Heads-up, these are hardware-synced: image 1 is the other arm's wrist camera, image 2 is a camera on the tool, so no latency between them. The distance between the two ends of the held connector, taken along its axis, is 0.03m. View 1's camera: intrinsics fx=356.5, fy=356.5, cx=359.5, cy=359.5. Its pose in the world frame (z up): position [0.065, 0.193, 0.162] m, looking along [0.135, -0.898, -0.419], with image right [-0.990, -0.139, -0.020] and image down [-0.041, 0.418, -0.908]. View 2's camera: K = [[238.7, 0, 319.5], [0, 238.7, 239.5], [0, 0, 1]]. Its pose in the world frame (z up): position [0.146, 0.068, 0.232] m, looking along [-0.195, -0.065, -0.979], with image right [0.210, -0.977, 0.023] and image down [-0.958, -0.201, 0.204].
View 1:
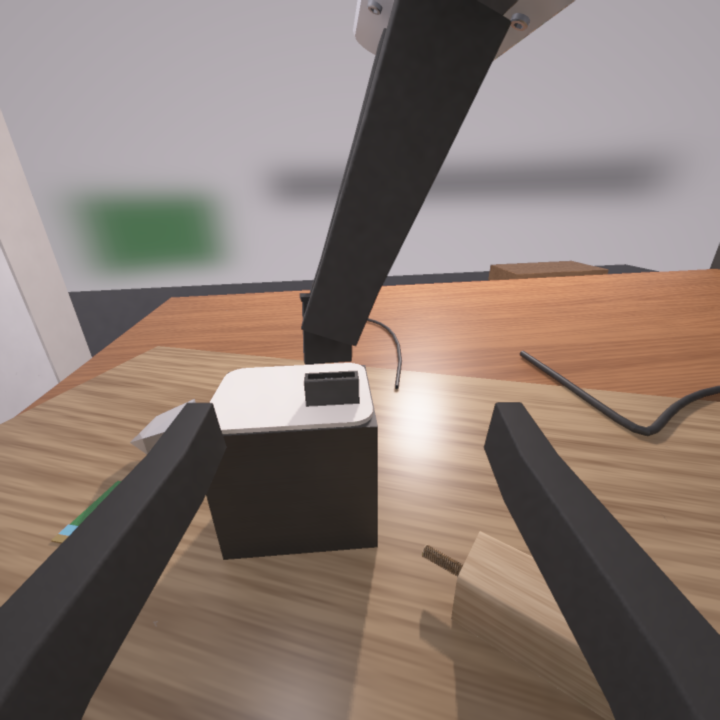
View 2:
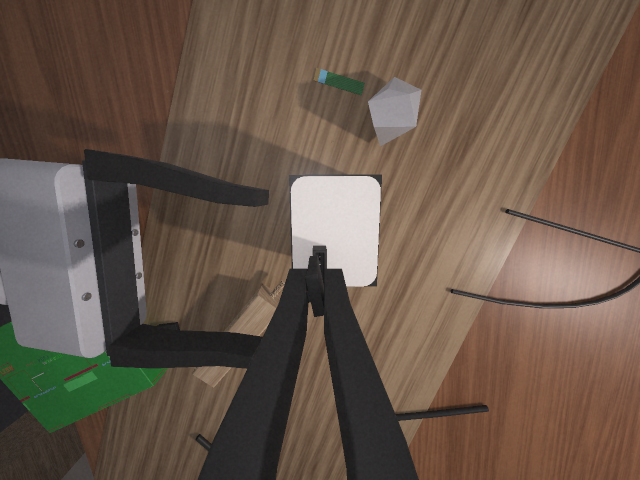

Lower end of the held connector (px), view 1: [327, 361]
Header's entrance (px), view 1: [331, 375]
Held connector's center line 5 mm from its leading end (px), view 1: [327, 350]
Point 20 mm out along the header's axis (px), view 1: [328, 333]
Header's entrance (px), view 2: [319, 268]
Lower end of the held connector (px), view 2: [316, 271]
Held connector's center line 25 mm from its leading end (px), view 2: [315, 291]
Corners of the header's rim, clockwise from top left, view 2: [315, 252], [324, 252], [324, 284], [315, 284]
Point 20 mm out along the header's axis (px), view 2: [320, 280]
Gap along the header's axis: 8.1 mm
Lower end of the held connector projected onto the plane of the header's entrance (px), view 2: [316, 267]
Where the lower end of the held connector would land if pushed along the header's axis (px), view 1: [328, 377]

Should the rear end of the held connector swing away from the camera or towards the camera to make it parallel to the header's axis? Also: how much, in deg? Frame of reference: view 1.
Away, 2 degrees

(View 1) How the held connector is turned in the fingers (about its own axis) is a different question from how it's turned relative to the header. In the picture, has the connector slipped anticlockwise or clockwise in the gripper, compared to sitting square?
anticlockwise

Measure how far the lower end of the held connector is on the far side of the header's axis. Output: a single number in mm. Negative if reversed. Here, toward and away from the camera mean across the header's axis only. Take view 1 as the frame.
-2.0

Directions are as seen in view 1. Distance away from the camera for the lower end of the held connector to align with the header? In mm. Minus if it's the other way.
2.0

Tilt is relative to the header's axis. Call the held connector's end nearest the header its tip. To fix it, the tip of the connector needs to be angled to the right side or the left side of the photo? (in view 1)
It needs to be angled to the right side.

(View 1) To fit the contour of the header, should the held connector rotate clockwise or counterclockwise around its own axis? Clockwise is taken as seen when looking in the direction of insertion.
Clockwise

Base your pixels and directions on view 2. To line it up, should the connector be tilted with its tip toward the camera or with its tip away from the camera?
Tilt it 4° with its tip away from the camera.

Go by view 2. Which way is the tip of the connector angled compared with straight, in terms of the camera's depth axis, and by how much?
Toward the camera, 4°
